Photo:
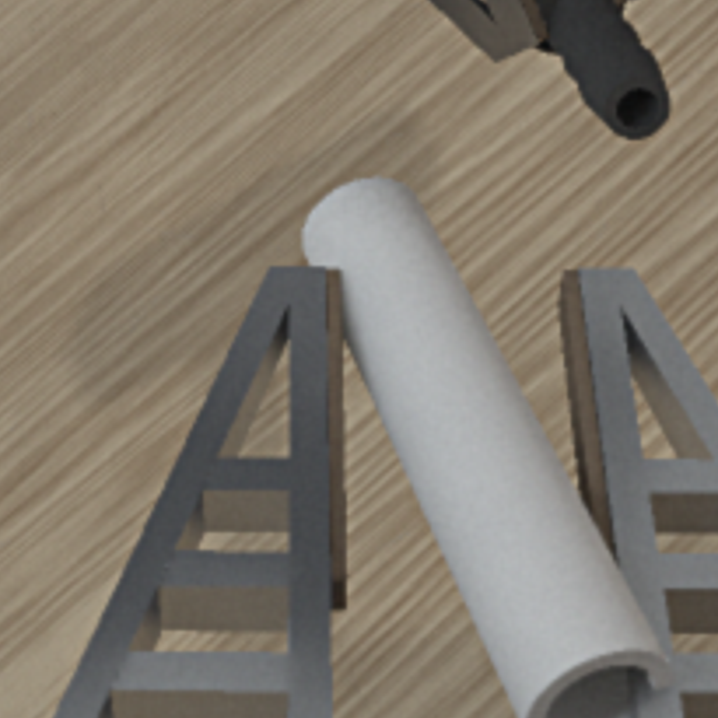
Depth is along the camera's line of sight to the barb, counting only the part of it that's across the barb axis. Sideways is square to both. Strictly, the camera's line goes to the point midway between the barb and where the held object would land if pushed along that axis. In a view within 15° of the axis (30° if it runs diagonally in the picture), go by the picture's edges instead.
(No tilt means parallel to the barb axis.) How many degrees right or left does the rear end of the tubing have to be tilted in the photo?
5° left.

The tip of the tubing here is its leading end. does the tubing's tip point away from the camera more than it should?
no

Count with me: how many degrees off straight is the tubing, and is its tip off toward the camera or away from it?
19 degrees, toward the camera.

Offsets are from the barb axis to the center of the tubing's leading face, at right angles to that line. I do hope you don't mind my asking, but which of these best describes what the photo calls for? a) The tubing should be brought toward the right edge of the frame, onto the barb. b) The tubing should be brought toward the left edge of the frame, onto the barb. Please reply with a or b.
a

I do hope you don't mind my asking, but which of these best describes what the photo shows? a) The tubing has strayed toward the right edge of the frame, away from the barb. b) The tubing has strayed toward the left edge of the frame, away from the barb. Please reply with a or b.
b

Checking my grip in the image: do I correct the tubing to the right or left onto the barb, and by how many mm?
Right, 23.8 mm
